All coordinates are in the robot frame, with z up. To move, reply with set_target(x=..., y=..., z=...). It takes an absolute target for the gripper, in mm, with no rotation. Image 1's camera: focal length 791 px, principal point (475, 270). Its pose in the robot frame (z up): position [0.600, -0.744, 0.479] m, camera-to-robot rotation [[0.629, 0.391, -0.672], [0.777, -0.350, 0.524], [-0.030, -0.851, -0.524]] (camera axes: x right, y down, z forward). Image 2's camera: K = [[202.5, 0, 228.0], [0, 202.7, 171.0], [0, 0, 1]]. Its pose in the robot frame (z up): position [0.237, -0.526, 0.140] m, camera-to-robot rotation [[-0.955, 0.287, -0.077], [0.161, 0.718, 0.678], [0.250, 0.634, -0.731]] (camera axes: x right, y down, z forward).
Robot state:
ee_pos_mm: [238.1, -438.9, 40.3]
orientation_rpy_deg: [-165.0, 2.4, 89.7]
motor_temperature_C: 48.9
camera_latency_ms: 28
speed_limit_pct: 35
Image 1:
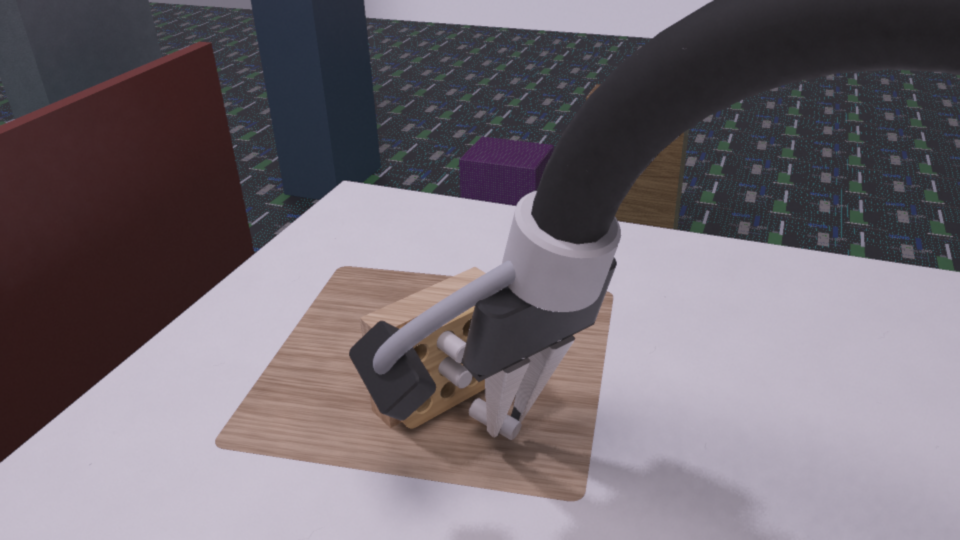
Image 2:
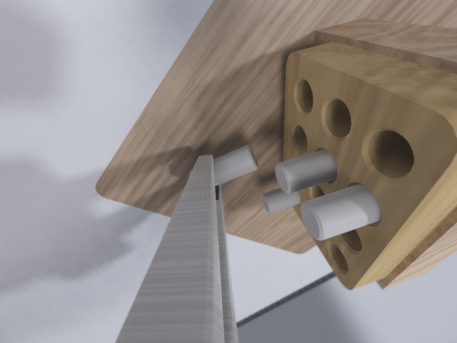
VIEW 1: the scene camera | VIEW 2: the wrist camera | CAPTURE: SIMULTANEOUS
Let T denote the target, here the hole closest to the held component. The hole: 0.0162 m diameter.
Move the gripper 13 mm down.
set_target(x=238.1, y=-438.9, z=27.3)
